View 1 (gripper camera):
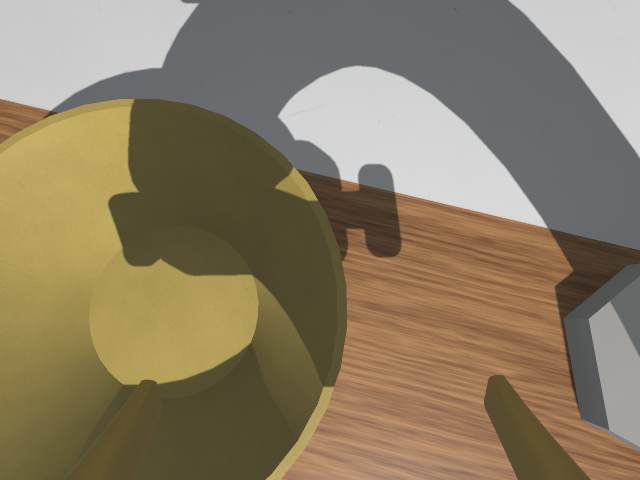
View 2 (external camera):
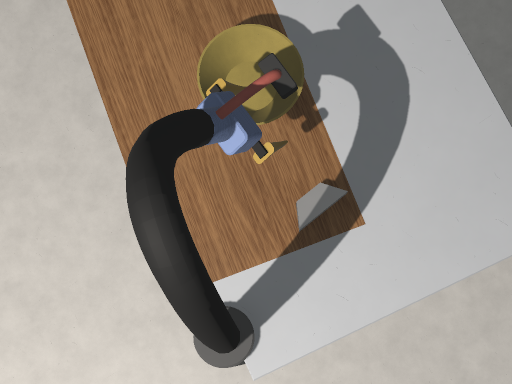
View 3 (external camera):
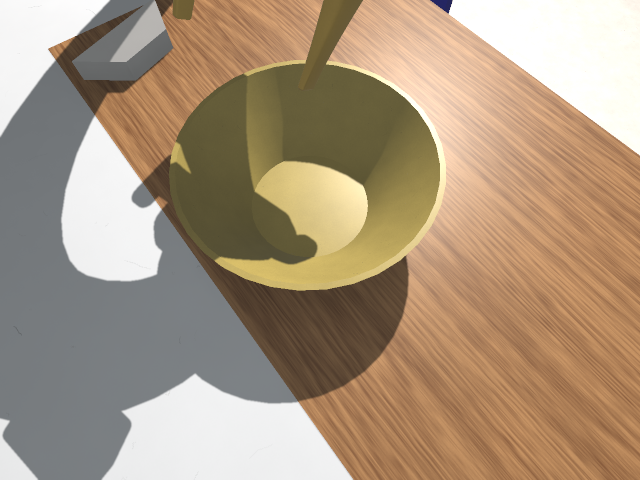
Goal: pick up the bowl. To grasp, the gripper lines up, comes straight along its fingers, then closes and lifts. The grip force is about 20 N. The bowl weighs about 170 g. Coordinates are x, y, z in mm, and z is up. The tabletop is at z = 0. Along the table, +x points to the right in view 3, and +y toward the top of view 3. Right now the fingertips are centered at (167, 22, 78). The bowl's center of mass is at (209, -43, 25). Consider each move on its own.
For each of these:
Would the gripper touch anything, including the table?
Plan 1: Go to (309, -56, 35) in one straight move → Yes.
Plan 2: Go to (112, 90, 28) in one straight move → Yes.
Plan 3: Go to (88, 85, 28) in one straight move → Yes.
